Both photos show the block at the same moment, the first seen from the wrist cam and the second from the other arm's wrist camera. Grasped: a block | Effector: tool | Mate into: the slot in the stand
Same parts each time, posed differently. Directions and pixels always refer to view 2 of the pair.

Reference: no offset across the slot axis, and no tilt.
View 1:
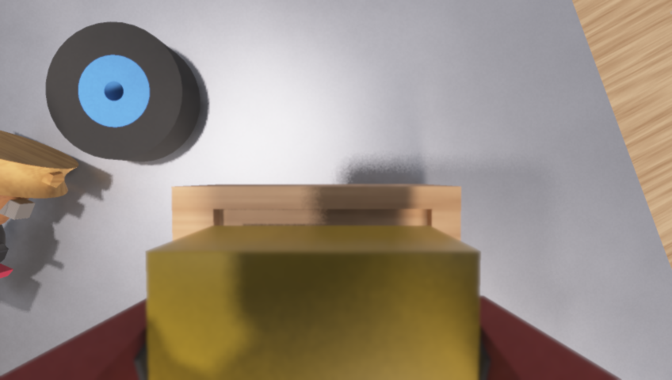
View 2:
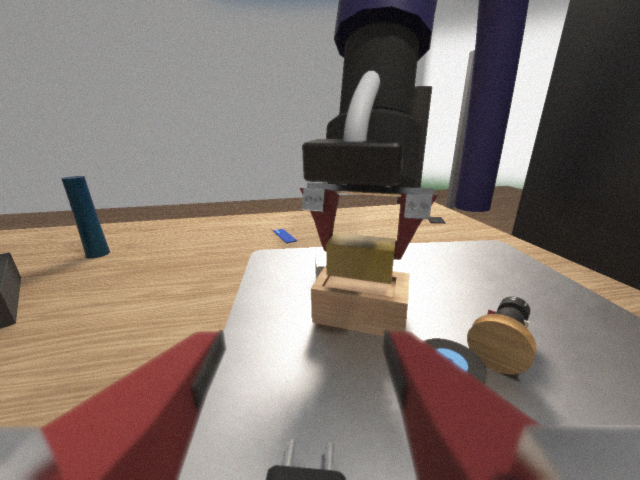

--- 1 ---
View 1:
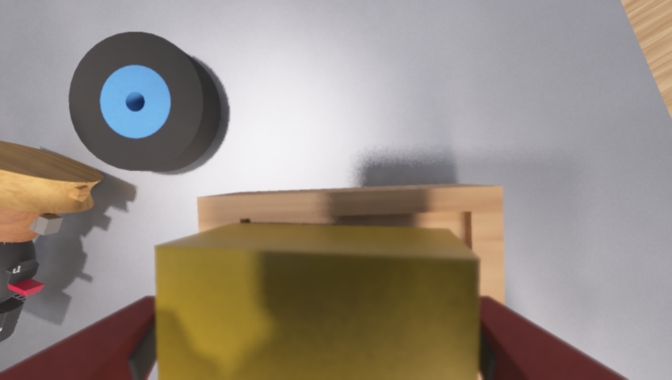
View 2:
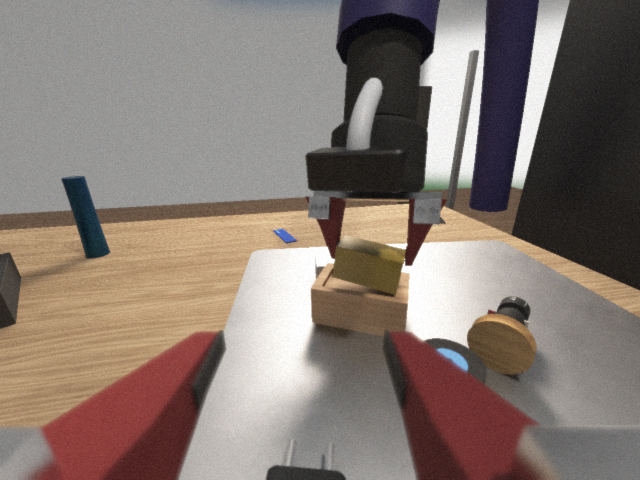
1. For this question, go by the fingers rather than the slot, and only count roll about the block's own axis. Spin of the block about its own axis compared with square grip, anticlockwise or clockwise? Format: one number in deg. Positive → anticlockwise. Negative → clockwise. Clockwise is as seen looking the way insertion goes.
0
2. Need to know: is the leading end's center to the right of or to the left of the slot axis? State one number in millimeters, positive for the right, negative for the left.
4.8
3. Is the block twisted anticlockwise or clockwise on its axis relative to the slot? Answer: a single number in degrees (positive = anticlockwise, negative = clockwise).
-2
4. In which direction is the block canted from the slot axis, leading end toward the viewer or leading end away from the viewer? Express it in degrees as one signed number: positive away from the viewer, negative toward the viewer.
1
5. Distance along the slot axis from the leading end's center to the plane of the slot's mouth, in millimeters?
4.6 mm

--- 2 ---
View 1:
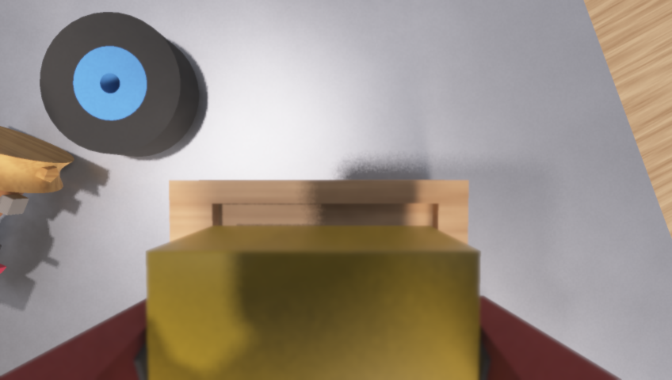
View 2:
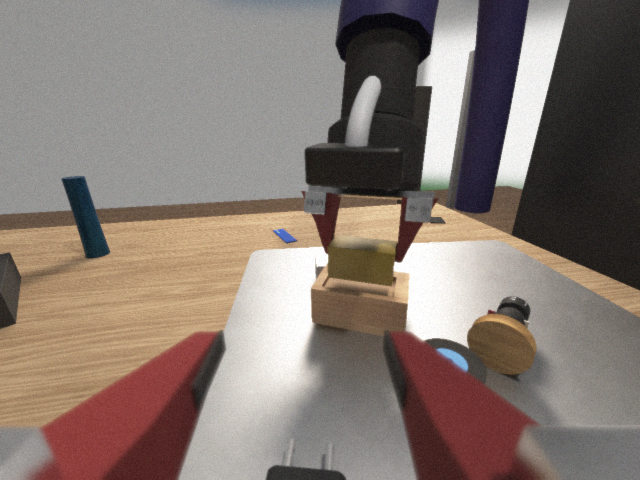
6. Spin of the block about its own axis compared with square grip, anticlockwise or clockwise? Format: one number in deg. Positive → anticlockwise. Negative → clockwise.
0
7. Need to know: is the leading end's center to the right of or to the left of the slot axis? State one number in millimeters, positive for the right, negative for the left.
1.0
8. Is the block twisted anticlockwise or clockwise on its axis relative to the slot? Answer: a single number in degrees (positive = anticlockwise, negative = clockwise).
0
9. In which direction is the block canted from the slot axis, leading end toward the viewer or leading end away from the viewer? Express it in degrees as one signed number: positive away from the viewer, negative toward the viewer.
0
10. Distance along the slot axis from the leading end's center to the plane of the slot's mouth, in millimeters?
5.8 mm

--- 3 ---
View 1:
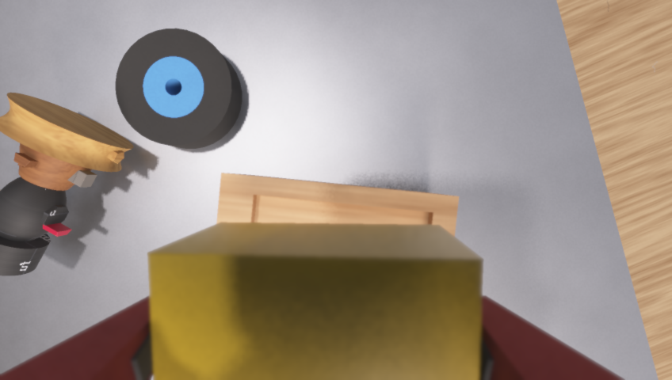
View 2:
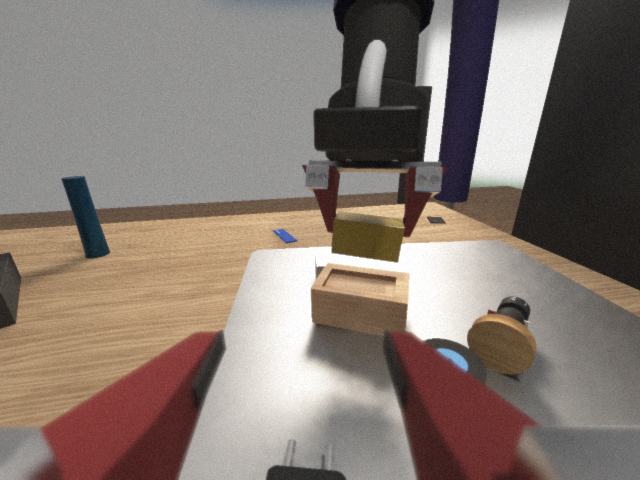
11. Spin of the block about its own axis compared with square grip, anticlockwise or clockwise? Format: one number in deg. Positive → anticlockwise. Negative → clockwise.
0
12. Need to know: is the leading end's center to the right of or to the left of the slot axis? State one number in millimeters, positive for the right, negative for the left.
2.8
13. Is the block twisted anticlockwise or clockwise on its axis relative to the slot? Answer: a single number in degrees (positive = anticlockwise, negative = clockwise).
6
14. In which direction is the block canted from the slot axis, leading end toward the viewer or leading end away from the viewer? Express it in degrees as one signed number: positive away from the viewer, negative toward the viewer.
-3
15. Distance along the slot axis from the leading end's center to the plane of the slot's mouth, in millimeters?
26.9 mm

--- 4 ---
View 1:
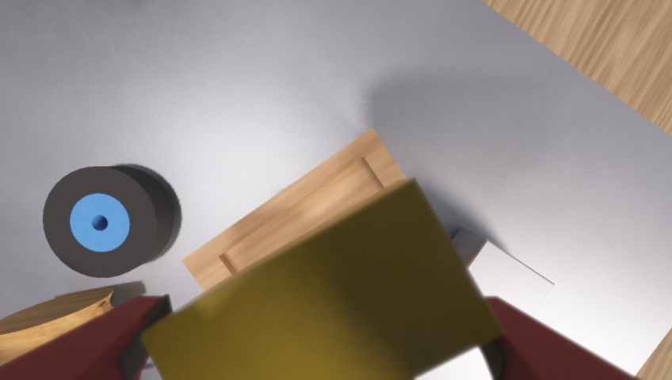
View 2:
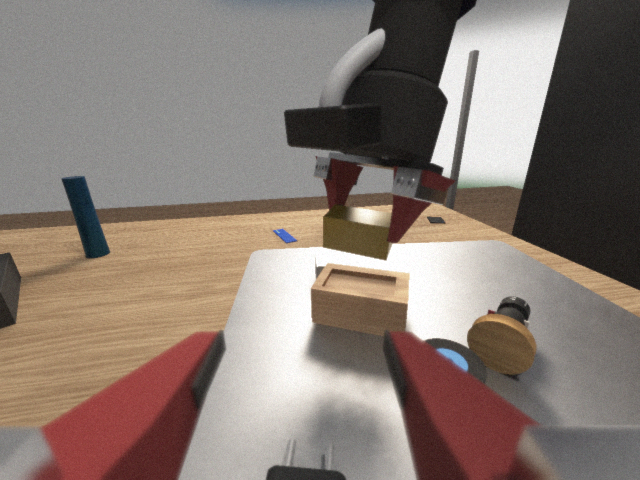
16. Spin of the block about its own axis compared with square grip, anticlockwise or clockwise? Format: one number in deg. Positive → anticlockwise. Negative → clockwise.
30
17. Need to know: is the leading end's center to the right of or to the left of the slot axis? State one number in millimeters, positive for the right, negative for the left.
-2.9
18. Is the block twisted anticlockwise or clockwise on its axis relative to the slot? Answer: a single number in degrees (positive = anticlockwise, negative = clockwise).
-4
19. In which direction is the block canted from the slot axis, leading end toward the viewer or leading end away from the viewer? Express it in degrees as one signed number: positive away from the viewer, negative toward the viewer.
7
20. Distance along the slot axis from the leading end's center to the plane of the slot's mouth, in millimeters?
29.9 mm

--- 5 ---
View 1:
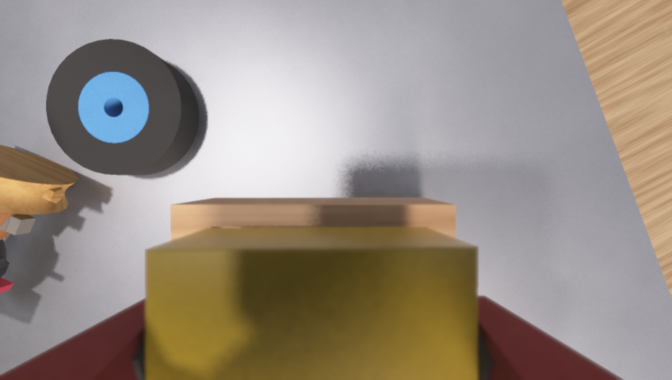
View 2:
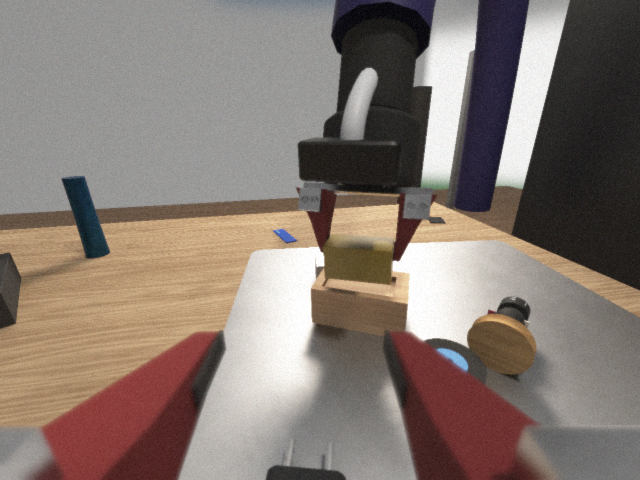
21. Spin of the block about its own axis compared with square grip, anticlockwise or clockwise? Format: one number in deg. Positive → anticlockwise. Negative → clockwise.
0
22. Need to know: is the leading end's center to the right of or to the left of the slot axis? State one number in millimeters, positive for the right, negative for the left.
-0.7
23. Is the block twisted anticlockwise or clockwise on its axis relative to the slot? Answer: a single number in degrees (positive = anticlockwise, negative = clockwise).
0
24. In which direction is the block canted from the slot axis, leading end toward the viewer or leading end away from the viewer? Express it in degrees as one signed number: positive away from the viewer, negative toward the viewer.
1
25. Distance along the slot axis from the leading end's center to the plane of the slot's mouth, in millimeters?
9.8 mm
